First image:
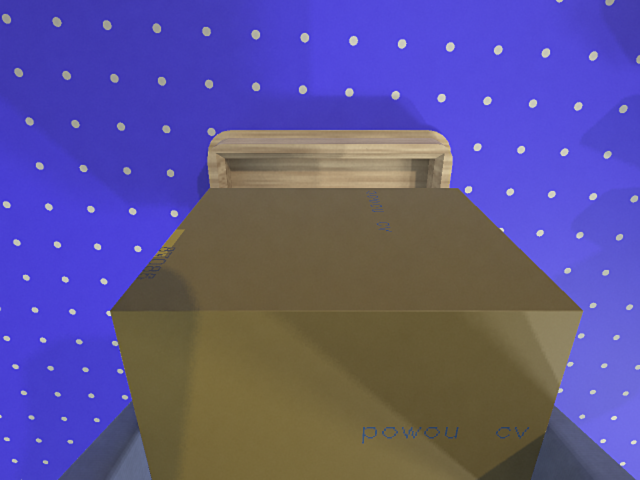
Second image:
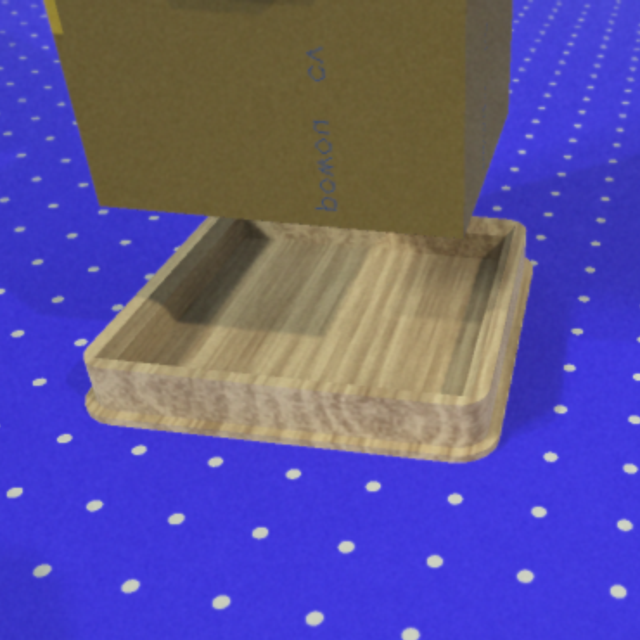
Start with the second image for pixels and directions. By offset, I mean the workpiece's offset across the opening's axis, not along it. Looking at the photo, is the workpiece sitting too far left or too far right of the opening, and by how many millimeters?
Too far right, 1.8 mm

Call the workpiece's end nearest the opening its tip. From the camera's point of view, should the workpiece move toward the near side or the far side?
Toward the far side.
